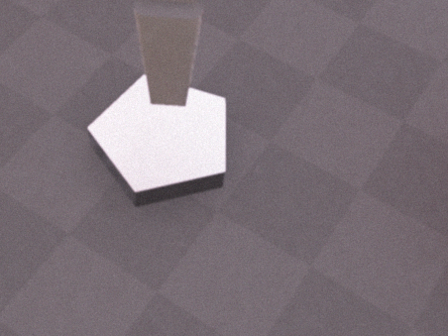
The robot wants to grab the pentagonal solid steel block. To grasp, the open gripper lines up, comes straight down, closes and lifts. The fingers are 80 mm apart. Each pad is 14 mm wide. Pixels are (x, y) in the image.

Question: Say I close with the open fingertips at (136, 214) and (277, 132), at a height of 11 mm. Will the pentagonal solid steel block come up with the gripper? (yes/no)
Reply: no
